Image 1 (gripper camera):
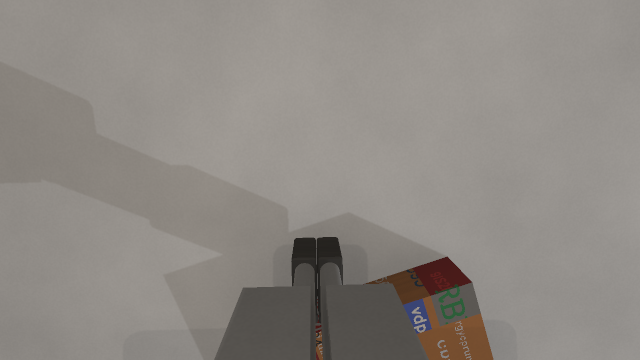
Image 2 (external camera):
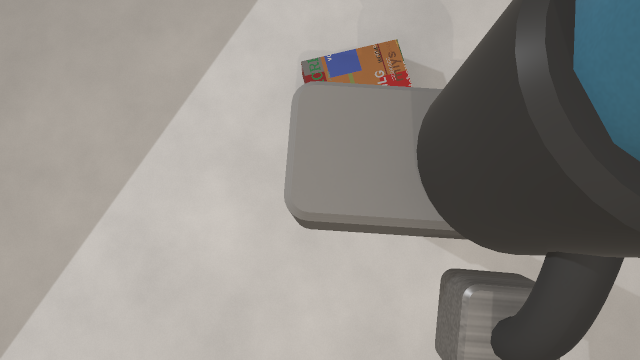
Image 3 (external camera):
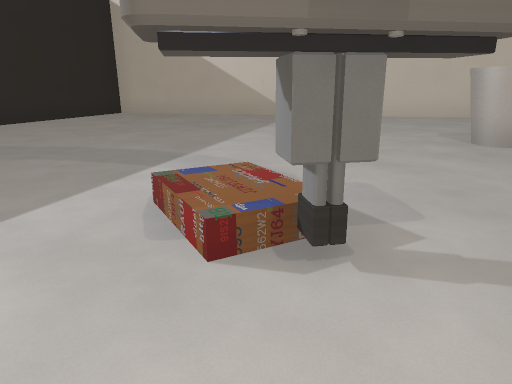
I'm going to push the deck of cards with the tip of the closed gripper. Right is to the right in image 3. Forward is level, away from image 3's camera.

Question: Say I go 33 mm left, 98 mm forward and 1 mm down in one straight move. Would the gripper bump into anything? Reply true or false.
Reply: true
